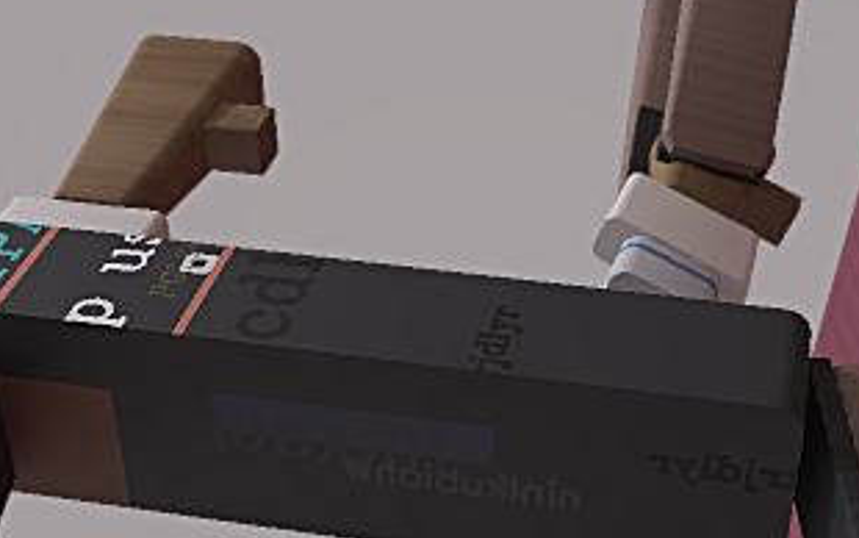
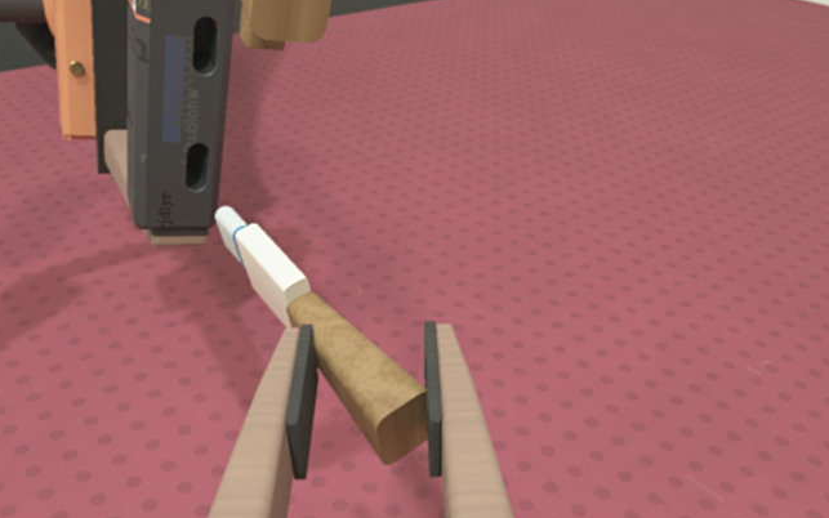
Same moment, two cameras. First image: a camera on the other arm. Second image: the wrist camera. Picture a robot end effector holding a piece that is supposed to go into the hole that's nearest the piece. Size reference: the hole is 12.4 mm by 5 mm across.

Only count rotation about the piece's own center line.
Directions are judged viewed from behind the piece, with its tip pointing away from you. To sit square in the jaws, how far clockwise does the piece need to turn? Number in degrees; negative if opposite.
4
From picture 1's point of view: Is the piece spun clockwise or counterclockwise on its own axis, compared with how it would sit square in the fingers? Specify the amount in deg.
4° clockwise
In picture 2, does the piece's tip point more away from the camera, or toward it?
away
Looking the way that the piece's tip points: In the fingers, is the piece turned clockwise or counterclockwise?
counterclockwise
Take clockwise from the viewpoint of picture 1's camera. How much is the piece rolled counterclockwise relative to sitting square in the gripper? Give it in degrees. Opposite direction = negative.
-4
